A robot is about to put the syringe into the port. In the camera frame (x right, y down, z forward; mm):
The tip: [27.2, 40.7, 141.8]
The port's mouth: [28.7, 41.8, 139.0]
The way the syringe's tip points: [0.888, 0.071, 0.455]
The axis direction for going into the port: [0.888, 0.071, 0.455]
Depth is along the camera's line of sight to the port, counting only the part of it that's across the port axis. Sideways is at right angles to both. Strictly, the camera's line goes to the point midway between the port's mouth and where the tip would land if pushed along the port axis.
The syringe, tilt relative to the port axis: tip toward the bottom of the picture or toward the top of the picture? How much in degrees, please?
0°

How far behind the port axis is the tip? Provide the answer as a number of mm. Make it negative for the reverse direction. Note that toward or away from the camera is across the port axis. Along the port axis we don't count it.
2.7

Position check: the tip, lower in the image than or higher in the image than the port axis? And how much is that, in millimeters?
Higher, 2.0 mm
